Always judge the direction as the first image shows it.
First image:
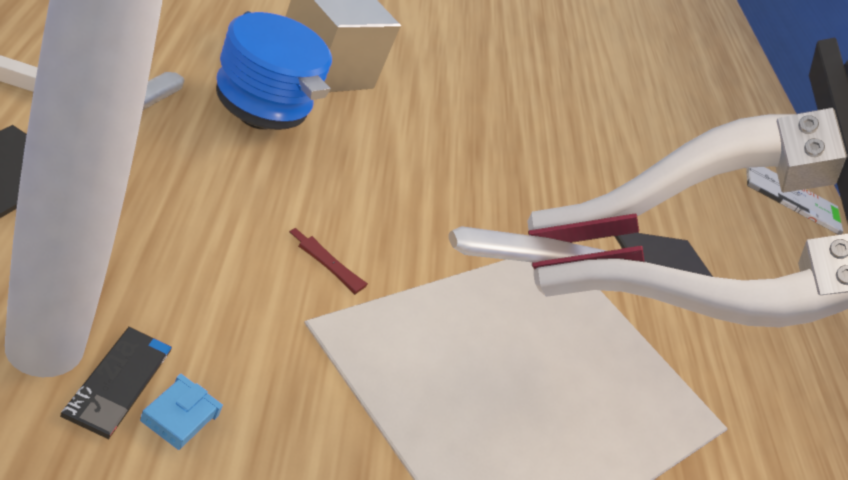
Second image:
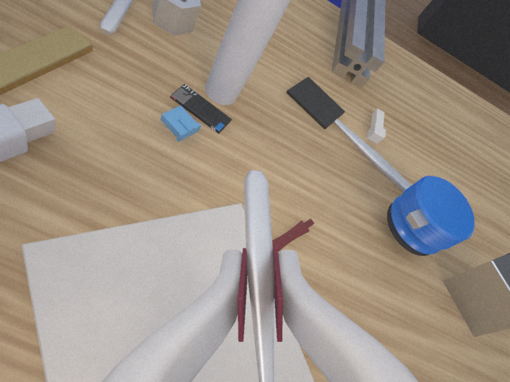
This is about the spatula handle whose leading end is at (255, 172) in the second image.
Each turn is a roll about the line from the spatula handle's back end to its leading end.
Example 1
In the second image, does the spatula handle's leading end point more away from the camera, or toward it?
Away
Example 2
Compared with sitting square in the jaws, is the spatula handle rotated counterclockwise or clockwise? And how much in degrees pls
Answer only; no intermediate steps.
Counterclockwise, 24°
